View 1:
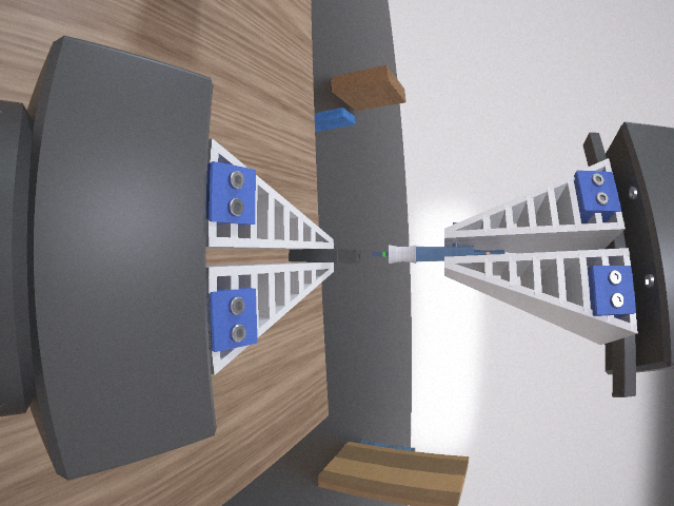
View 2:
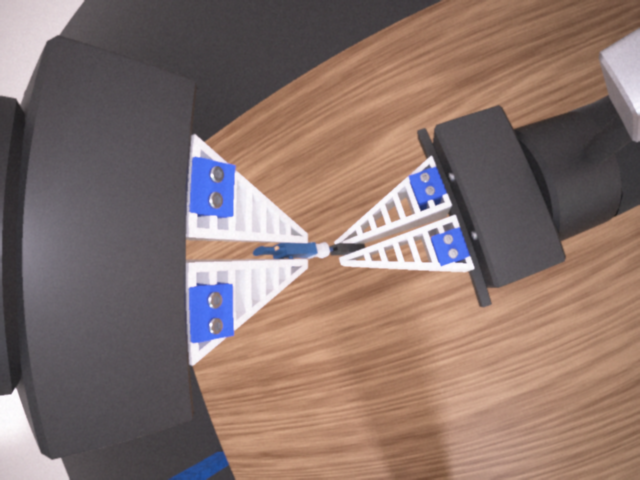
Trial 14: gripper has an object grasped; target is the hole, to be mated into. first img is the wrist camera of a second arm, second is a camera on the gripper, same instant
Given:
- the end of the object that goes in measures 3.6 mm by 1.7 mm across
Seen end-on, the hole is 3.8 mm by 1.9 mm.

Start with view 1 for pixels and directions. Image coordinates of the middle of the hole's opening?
[359, 256]
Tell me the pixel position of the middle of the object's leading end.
[372, 254]
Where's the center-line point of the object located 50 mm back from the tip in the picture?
[497, 254]
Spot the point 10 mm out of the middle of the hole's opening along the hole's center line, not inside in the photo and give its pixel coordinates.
[383, 256]
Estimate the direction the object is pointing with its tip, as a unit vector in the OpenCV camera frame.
[-0.97, 0.00, 0.25]
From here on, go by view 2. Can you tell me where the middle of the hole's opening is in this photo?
[334, 249]
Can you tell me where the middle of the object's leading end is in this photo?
[330, 250]
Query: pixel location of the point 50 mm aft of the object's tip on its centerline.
[262, 251]
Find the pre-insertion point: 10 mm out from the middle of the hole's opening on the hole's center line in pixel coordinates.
[324, 249]
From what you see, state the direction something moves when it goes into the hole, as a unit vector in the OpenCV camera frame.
[0.58, 0.03, 0.81]
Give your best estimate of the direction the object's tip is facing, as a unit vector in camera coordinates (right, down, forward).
[0.59, 0.01, 0.81]
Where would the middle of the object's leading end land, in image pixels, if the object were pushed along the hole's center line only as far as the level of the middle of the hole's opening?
[336, 250]
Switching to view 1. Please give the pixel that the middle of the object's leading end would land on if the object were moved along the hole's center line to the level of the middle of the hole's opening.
[359, 254]
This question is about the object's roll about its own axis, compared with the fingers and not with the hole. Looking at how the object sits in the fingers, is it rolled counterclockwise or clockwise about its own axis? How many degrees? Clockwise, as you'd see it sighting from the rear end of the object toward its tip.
Hard to tell from this view: probably between 11.0° clockwise and 31.0° counterclockwise. A closer look or another angle would help.
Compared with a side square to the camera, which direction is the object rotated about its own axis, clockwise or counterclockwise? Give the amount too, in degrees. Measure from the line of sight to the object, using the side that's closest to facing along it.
Unclear from this view: probably between 51.0° clockwise and 4.0° counterclockwise. I'd look again from closer, or from another side.
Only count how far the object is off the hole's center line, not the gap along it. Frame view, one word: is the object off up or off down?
up
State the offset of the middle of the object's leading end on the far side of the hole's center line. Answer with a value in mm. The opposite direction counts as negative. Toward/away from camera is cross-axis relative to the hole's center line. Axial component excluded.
-0.7
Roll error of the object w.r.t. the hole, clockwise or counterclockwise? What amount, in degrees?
Unclear from this view: somewhere between 21.0° clockwise and 21.0° counterclockwise. I'd look again from closer, or from another side.
